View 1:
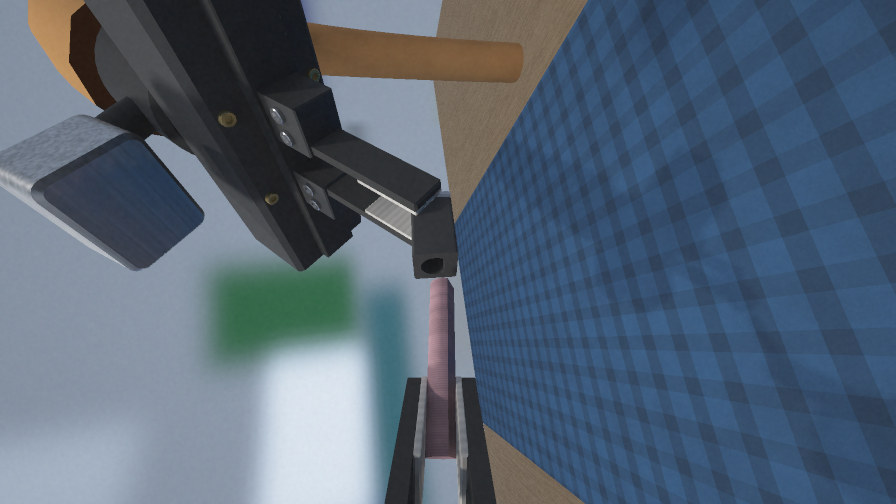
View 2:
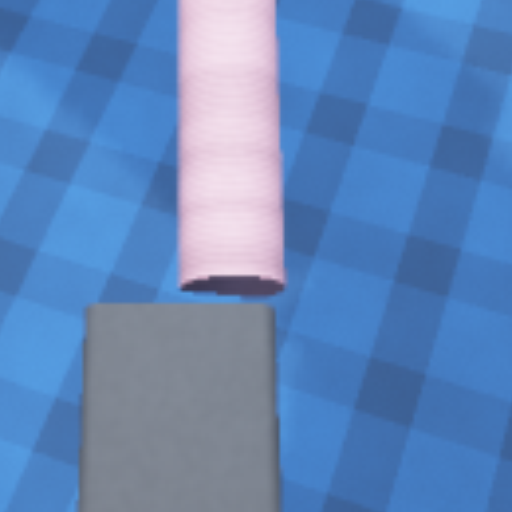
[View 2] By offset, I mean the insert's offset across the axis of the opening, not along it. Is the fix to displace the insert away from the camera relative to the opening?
No
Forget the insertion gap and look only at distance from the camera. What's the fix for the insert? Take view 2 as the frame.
Move it toward the camera.
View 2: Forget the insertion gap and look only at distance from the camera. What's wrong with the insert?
Too far from the camera.
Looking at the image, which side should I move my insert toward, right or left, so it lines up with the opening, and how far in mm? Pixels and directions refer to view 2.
Left, 3.7 mm
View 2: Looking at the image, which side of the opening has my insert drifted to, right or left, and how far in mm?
Right, 3.7 mm
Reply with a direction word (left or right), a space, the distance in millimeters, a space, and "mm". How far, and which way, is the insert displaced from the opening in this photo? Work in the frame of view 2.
right 3.7 mm
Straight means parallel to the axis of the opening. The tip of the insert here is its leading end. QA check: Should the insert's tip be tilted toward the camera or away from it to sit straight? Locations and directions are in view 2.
The tip should be tilted 5° toward the camera.
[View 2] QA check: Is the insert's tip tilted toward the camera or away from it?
The tip is tilted 5° away from the camera.
